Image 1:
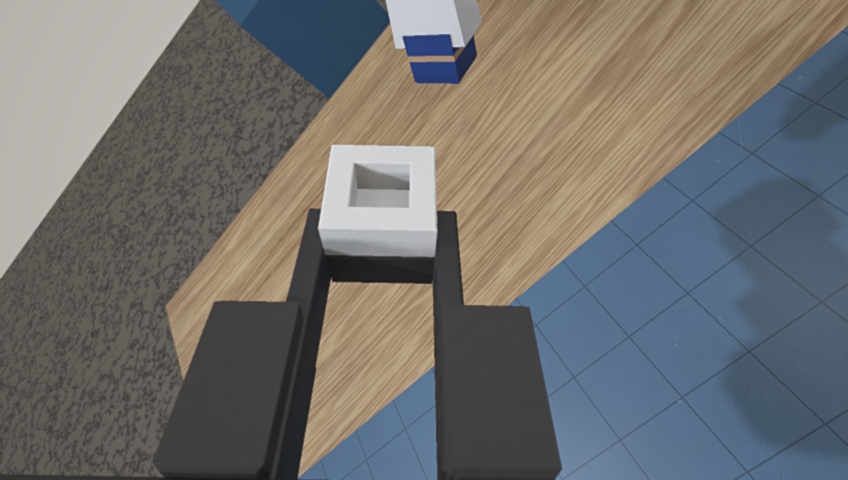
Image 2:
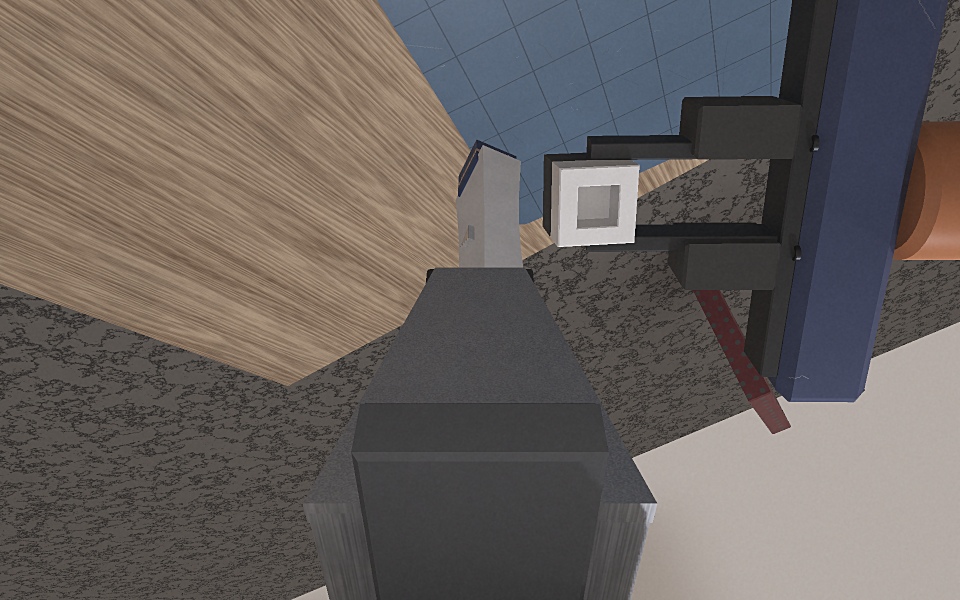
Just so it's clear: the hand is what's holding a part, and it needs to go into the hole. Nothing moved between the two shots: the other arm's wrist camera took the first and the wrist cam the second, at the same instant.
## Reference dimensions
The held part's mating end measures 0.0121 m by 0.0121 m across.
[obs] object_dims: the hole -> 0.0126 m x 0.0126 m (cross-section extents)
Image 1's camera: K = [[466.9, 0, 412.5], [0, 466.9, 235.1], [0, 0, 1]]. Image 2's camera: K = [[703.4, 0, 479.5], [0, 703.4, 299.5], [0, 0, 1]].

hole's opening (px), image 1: [380, 183]
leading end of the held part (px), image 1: [446, 70]
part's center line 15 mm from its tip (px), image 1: [432, 11]
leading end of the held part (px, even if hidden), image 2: [487, 164]
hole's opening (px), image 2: [598, 206]
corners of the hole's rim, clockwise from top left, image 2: [578, 187], [620, 185], [617, 226], [577, 228]
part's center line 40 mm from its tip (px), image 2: [488, 244]
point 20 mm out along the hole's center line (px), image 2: [618, 225]
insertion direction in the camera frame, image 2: [-0.13, -0.37, 0.92]
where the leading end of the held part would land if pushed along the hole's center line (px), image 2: [485, 161]
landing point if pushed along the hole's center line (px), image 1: [445, 86]
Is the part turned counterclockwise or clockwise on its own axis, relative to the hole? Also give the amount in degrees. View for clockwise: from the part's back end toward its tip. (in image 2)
clockwise, 25°
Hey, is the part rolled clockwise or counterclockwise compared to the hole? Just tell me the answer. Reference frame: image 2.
clockwise
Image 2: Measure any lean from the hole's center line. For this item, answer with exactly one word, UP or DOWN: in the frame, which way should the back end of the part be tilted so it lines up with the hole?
UP
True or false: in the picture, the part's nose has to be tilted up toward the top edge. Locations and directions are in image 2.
False
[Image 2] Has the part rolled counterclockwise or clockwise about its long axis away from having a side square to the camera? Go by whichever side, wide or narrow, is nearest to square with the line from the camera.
clockwise
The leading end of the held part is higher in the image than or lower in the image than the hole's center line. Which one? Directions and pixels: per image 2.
higher
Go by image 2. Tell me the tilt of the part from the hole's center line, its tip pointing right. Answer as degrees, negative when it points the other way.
7
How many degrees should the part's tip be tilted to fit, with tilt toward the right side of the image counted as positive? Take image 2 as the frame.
-7°
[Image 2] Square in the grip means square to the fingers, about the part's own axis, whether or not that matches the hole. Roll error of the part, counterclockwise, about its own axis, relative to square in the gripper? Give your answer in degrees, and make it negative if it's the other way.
-25
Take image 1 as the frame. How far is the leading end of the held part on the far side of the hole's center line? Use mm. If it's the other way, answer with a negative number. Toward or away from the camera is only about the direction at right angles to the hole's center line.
34.2
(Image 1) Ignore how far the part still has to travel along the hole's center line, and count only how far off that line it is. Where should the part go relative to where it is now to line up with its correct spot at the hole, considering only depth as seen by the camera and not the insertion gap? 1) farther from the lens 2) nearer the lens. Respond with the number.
2
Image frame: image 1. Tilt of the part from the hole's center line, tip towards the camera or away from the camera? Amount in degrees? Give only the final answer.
towards, 7°
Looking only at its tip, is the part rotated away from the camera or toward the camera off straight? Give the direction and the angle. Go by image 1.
Toward the camera, 7°
